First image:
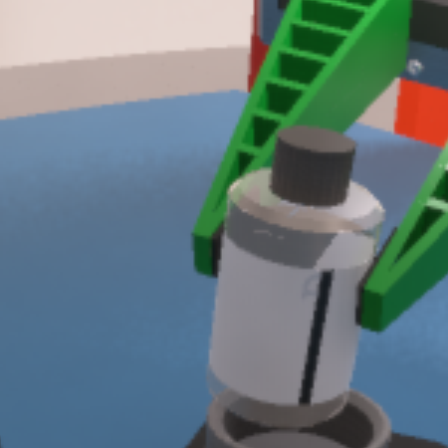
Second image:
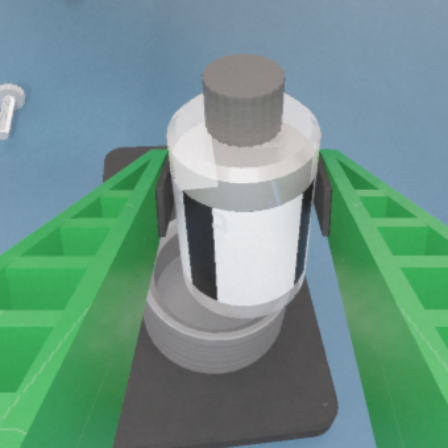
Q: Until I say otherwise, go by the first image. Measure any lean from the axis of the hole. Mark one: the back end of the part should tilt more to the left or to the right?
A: left

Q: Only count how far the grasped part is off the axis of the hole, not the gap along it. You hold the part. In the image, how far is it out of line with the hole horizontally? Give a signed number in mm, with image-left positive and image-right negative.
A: +6 mm

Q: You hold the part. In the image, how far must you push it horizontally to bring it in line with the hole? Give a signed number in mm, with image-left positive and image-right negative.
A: -6 mm

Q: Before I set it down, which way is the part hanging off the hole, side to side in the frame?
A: Left

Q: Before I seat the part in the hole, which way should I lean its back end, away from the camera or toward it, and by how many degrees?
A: Away from the camera, by 5 degrees.

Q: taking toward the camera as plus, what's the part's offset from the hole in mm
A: -5 mm
